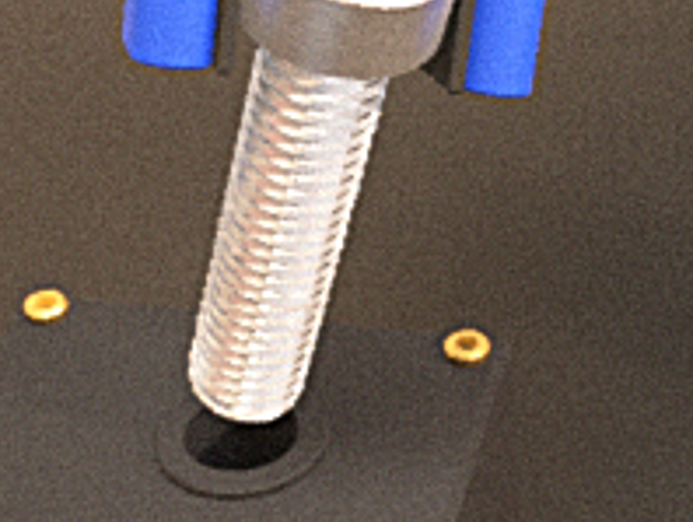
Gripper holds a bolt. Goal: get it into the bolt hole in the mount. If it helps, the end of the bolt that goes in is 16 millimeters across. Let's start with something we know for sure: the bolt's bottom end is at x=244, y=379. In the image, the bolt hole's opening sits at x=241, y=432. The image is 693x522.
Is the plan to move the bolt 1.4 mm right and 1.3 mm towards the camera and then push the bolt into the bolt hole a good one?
Not yet. That move goes the wrong way. Tilt the bolt's tail end 14° left and 13° away from the camera, pivoting on its lower end. Shift the bolt 1.4 mm left and 1.3 mm towards the camera. Then guide it straight in.

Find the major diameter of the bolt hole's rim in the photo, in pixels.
118

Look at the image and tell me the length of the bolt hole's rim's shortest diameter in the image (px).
74

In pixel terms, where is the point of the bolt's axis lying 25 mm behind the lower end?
x=275, y=254

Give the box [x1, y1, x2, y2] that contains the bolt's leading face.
[191, 340, 295, 421]

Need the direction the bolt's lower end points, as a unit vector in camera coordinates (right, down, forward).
[-0.22, 0.69, 0.69]

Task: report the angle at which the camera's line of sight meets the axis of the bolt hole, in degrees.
51

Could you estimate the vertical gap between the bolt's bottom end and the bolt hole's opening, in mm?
8.1

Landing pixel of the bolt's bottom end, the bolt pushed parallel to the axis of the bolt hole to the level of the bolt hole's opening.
x=250, y=425

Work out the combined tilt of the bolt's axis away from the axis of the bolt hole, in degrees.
19
